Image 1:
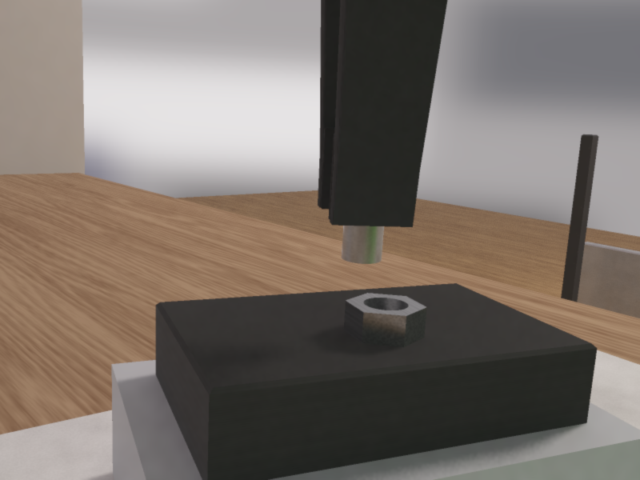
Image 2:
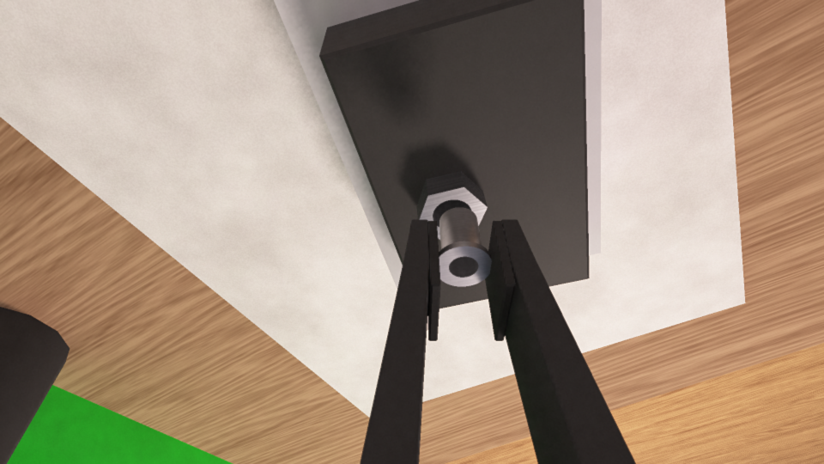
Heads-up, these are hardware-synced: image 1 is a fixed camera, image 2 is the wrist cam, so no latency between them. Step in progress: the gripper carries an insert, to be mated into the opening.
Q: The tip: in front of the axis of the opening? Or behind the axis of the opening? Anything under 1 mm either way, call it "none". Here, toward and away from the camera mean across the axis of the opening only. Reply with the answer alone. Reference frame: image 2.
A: In front
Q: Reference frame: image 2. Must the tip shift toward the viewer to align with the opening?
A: No
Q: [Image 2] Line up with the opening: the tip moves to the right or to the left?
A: Left
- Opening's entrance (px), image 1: (385, 303)
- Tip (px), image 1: (361, 258)
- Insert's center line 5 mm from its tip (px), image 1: (362, 241)
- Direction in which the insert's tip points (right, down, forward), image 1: [-0.06, 0.97, 0.23]
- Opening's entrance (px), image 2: (452, 215)
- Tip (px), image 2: (458, 222)
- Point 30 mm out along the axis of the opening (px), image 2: (463, 279)
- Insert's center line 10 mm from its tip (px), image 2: (460, 244)
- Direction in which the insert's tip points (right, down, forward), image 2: [0.00, -0.66, 0.75]
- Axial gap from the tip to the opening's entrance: 13.7 mm
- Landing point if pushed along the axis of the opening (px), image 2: (453, 195)
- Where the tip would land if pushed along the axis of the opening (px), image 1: (358, 303)
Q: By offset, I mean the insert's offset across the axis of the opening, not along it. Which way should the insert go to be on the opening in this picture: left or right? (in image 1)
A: right
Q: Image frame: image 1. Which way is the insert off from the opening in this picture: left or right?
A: left
